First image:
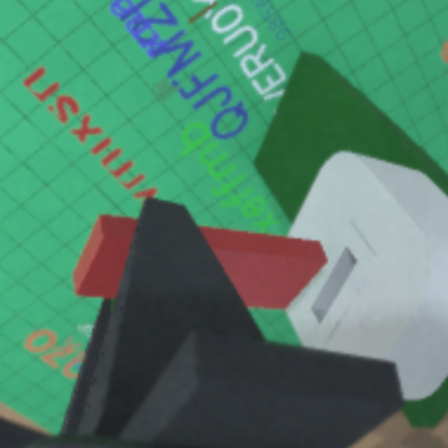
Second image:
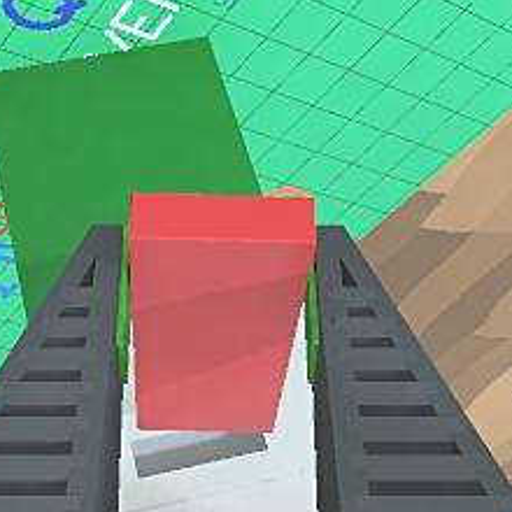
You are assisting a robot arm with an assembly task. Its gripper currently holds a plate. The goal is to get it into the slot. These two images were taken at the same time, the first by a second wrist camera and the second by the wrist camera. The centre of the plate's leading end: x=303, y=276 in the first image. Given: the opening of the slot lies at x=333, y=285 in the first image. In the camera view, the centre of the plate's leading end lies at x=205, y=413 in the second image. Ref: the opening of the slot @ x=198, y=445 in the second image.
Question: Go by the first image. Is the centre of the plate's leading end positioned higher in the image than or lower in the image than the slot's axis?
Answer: Higher
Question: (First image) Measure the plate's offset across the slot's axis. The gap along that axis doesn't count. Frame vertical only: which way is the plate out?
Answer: Toward the top
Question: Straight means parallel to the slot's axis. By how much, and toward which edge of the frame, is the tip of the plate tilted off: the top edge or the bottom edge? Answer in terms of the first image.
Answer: 2.0° toward the top edge
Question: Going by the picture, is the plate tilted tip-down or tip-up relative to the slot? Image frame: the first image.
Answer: tip-up
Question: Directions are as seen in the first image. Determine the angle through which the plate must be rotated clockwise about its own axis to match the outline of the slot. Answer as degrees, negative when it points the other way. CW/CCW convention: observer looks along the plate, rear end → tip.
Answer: -14.6
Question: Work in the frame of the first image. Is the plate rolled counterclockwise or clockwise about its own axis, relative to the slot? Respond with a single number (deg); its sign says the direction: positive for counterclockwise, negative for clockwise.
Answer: -14.6
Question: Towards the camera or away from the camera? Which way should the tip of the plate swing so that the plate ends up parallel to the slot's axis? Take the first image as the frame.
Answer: Towards
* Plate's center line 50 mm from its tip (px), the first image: x=99, y=257
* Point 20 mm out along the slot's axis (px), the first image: x=262, y=276
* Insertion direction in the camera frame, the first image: [0.94, 0.11, 0.33]
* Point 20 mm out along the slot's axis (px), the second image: x=201, y=383
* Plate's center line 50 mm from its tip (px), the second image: x=221, y=230
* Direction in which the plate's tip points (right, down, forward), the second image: [-0.05, 0.47, 0.88]
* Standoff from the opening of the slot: 9.1 mm
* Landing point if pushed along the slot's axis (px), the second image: x=203, y=440
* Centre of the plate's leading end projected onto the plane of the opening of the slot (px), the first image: x=333, y=280
